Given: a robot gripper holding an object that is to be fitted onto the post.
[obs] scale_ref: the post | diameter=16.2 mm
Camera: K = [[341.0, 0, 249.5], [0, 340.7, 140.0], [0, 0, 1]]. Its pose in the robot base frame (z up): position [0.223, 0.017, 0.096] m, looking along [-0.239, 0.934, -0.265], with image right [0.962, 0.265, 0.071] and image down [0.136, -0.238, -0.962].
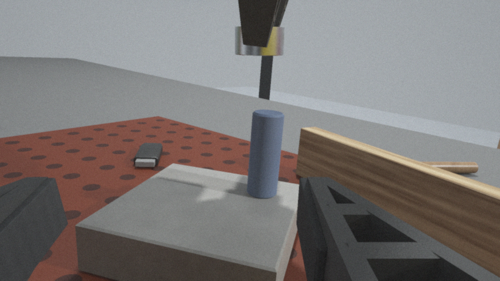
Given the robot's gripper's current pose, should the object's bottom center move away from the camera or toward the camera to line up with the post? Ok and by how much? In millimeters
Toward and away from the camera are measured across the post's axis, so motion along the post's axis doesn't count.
Hard to tell from this view: probably between 4 mm toward and 9 mm away. A closer look or another angle would help.

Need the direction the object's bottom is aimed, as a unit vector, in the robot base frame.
[0.05, 0.04, -1.00]

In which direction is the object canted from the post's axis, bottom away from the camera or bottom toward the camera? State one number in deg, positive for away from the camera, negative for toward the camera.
2

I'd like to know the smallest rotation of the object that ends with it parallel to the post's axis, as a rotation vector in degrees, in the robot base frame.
[-2, 3, 0]

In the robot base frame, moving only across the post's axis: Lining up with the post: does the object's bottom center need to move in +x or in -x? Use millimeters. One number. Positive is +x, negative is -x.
7

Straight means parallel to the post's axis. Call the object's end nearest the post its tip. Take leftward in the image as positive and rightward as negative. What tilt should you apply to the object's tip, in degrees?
3°

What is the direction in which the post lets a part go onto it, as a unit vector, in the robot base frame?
[0.00, 0.00, -1.00]
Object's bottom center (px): (259, 54)
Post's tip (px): (268, 112)
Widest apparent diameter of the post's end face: 28 px
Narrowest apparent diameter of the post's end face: 5 px
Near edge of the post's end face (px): (268, 114)
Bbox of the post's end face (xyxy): [254, 109, 282, 115]
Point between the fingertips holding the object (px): (259, 47)
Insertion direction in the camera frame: [-0.07, 0.96, 0.26]
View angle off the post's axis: 80 degrees
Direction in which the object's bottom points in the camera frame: [-0.02, 0.96, 0.29]

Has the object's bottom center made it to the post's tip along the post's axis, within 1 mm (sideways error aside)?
No
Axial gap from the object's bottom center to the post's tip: 28 mm
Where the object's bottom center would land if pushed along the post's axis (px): (254, 110)
